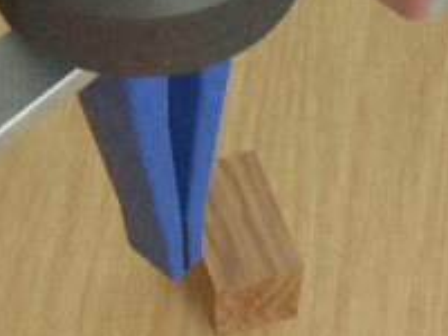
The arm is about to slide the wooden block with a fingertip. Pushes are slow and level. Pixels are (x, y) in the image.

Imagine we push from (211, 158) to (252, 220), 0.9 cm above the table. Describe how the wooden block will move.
It slides, and turns clockwise by about 20° (seen from above).

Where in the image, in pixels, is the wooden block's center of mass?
(234, 245)

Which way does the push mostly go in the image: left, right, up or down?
down
